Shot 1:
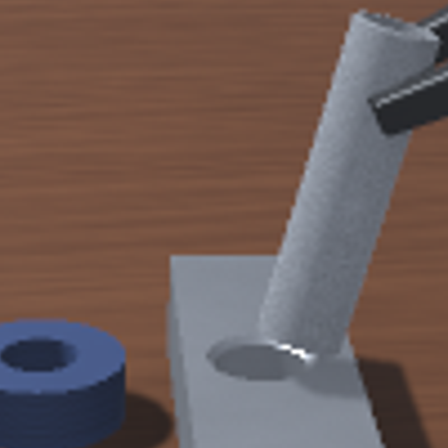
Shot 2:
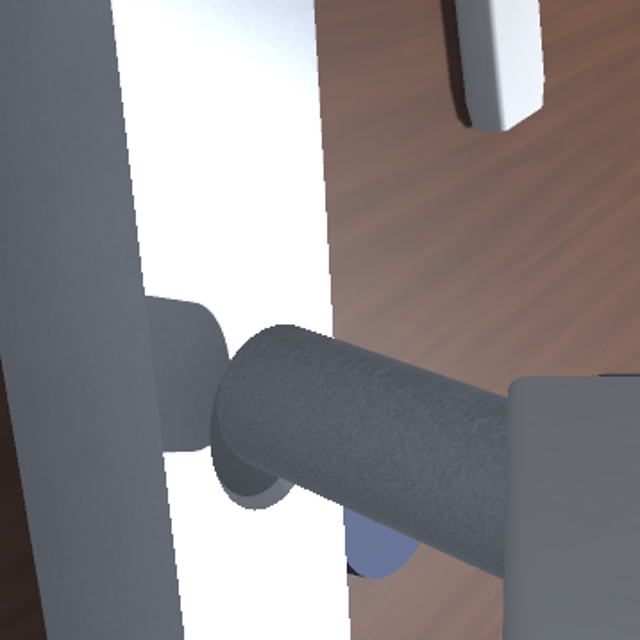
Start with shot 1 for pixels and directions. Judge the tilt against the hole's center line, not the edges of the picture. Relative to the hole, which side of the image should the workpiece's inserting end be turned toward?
Right

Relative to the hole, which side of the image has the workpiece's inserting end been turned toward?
Left

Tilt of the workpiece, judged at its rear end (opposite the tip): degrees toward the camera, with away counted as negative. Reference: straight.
-6°

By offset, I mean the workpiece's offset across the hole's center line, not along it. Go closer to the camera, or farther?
Farther.

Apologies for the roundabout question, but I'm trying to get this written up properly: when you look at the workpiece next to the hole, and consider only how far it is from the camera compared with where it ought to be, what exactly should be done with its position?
Move it farther from the camera

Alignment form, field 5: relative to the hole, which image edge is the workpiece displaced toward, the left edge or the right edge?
Right edge

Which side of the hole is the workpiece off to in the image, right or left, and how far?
Right, 8.6 mm
